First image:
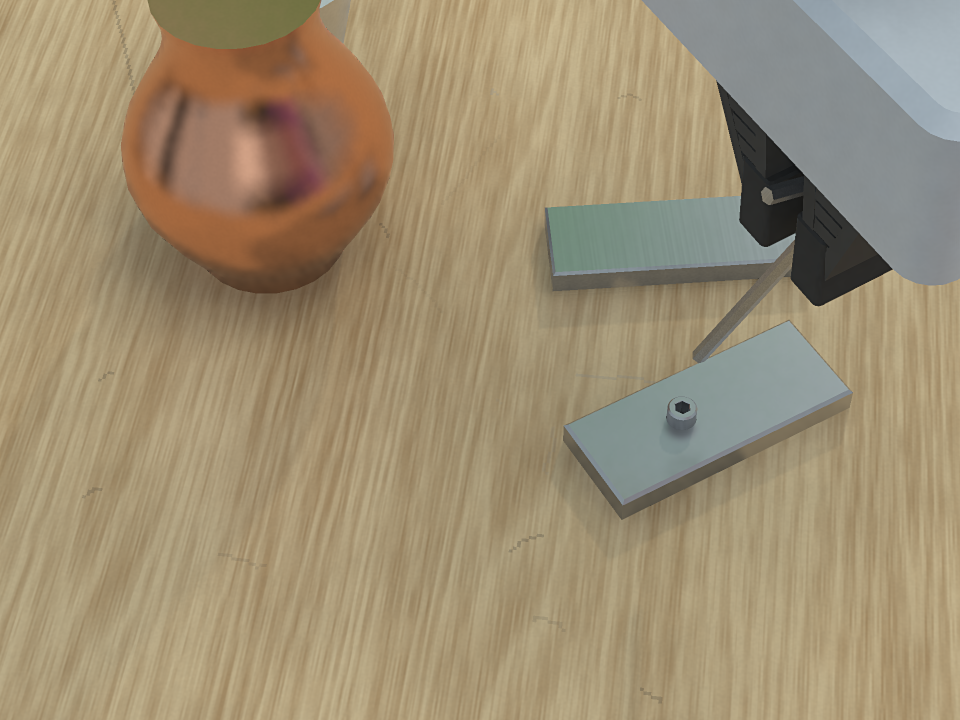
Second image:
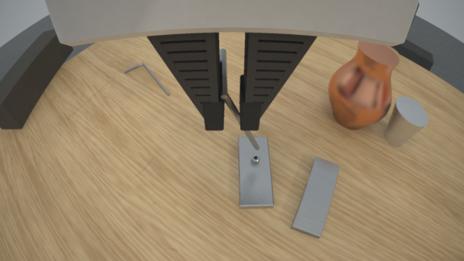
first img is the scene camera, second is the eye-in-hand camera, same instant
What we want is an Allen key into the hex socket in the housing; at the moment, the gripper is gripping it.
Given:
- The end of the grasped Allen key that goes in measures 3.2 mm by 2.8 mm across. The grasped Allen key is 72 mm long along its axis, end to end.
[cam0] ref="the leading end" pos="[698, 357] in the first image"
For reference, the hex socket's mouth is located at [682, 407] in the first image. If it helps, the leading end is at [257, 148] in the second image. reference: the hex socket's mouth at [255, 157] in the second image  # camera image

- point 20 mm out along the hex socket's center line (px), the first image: [689, 347]
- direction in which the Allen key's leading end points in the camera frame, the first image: [-0.34, 0.47, 0.82]
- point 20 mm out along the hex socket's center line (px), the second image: [258, 141]
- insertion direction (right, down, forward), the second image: [0.00, 0.62, 0.78]
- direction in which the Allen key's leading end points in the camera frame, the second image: [0.29, 0.39, 0.88]
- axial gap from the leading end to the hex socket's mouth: 15.5 mm
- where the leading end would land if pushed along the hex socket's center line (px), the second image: [255, 160]
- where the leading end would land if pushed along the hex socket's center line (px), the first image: [692, 403]
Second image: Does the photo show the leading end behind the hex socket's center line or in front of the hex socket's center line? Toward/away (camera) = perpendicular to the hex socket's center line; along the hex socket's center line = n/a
in front
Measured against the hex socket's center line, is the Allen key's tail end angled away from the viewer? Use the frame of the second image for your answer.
no
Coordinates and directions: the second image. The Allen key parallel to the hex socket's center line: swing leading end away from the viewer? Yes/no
no
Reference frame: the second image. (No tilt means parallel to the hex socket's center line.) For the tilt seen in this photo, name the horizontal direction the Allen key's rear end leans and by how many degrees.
Left, 14°
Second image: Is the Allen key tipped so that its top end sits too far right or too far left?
left
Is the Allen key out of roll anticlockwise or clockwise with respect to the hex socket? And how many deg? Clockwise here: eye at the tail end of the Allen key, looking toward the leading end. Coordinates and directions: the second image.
0°
